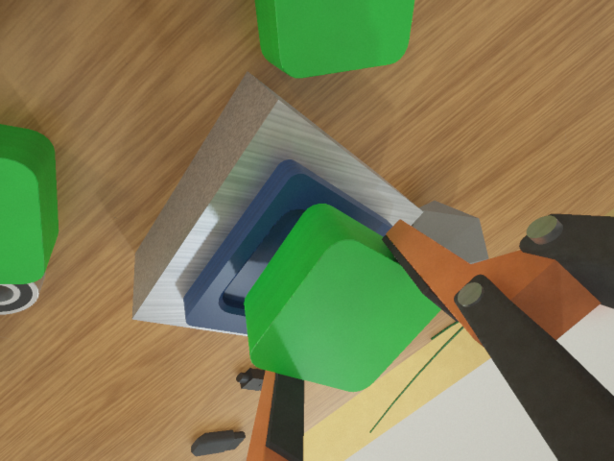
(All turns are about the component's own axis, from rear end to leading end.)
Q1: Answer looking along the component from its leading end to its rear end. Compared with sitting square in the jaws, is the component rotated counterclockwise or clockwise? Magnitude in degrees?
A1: 6.0° clockwise
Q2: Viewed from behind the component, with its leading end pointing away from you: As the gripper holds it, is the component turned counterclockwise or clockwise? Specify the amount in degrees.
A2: 6.0° counterclockwise
